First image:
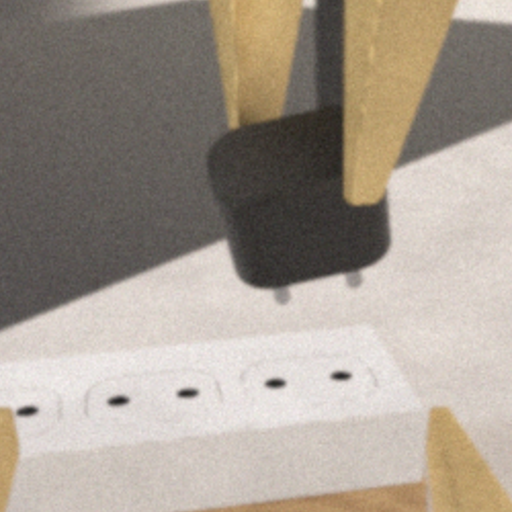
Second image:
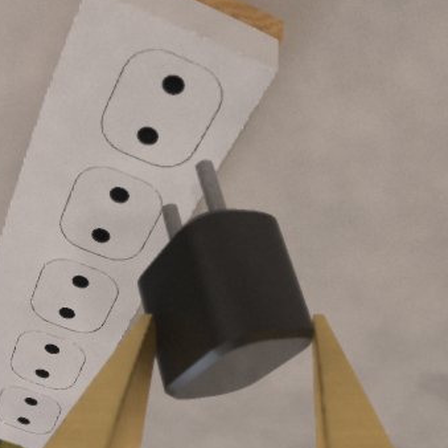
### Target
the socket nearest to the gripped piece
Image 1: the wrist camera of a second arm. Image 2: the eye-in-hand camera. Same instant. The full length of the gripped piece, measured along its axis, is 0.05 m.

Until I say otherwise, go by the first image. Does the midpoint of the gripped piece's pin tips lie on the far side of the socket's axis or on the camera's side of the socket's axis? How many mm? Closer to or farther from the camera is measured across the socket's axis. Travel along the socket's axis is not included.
10.9 mm to the camera's side

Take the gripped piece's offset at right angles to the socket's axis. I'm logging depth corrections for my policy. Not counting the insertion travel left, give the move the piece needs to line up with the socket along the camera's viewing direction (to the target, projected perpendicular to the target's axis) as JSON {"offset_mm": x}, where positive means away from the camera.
{"offset_mm": 10.9}

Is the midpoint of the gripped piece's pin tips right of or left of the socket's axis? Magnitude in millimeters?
3.4 mm right

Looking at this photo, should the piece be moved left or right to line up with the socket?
It should be moved left.

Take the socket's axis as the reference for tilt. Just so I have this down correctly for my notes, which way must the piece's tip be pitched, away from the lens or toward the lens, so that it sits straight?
Toward

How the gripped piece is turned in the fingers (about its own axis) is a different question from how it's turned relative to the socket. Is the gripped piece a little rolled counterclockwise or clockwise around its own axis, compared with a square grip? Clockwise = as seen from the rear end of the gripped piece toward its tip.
clockwise
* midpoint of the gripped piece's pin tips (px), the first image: (319, 291)
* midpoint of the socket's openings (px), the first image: (308, 379)
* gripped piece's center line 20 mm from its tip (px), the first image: (309, 240)
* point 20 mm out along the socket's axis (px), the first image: (306, 314)
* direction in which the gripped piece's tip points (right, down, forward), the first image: [0.13, 0.55, 0.83]
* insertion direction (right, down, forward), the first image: [0.03, 0.89, 0.46]
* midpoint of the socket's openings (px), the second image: (160, 111)
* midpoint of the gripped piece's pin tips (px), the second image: (185, 186)
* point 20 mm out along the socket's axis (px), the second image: (148, 148)
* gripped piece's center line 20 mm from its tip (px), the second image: (205, 255)
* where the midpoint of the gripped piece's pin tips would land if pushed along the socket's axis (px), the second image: (197, 123)
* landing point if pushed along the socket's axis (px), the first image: (321, 397)

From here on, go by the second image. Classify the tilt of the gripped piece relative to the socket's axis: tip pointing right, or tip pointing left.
left

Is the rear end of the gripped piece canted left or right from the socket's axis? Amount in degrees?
23.5° right
